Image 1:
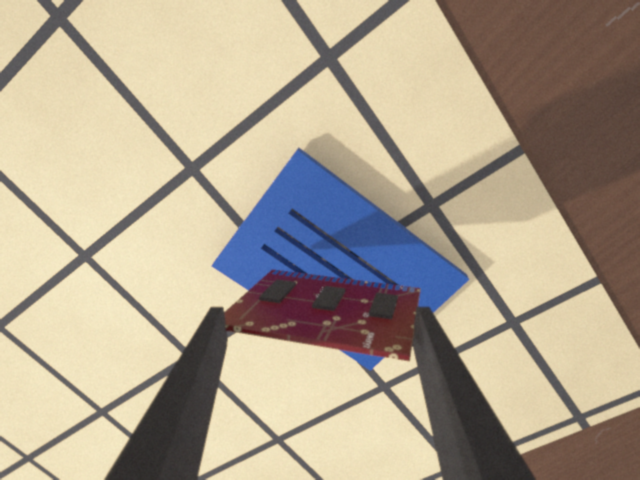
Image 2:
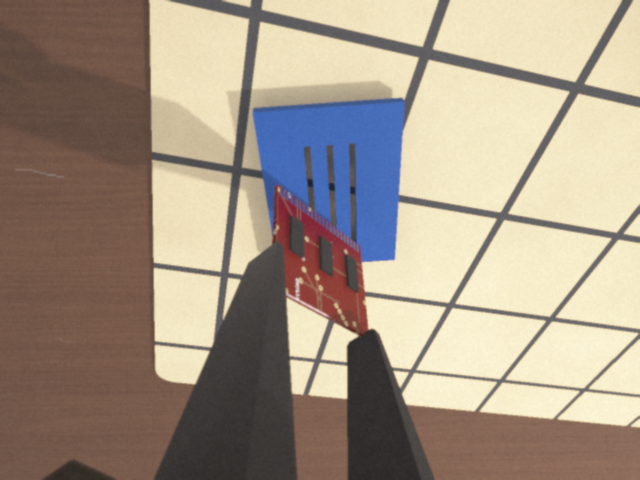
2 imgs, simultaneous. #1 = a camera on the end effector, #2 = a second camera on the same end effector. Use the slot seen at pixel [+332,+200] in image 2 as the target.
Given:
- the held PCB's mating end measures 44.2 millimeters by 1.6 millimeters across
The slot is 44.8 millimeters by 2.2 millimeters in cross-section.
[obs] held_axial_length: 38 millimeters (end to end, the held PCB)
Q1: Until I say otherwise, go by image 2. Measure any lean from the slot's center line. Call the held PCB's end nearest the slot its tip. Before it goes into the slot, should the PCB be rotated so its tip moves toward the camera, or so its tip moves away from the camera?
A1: It should be rotated so its tip moves away from the camera.
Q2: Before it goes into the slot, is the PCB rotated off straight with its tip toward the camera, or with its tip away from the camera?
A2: It's rotated with its tip toward the camera.
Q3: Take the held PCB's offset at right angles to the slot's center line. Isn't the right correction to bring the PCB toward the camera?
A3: No
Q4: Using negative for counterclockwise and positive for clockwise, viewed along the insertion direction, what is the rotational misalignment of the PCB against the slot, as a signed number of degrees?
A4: -37°
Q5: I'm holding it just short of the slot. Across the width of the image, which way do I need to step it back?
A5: To the right.
